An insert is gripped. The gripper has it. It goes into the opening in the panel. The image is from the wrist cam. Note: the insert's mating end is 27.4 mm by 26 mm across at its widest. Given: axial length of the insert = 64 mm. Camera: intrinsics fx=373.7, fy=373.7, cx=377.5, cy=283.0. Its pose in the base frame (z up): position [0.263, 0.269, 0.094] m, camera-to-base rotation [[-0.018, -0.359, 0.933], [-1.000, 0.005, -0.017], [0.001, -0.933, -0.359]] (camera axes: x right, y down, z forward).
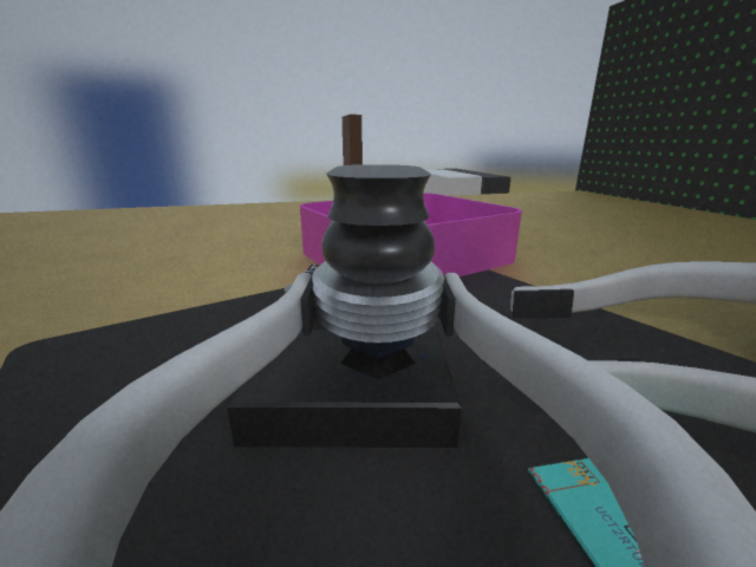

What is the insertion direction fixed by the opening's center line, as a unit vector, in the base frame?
[0.00, 0.00, -1.00]

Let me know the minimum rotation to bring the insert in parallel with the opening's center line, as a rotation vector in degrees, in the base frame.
[0, 0, 0]

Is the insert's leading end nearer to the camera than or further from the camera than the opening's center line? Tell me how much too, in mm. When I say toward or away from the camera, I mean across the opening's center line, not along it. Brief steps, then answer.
Tip at (377, 339), opening at (377, 356)
Gap along the axis ≈ 3.9 mm
Pushed straight in, it lands at (377, 348)
Its miss has a component of 8.5 px further from the camera
Scale that way ≈ 1.37 px/mm
Offset = 8.5 / 1.37 = 6.2 mm
Answer: 6.2 mm further

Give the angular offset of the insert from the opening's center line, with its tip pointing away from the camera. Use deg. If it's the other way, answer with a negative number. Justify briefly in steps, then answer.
If it were straight, the insert would be seen about 60° from end-on
It's seen about 61° from end-on
Its back end leans 61 - 60 = 1° further from the camera, so its tip points nearer to the camera
Answer: -1

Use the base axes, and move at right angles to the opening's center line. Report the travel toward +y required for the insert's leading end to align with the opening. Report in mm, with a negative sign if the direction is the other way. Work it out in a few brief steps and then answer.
Move to the right ≈ 0.0 mm, along [-0.02, -1.00, 0.00]
Move further from the camera ≈ -6.2 mm, along [1.00, -0.02, 0.00]
y: 0.0 × -1.0 + -6.2 × -0.02 = 0.1 mm
Answer: 0.1
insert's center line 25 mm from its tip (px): (378, 279)
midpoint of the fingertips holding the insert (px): (377, 287)
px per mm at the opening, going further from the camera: 1.4
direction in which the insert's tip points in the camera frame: [0.00, 0.93, 0.36]
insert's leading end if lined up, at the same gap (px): (377, 347)
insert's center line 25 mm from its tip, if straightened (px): (377, 279)
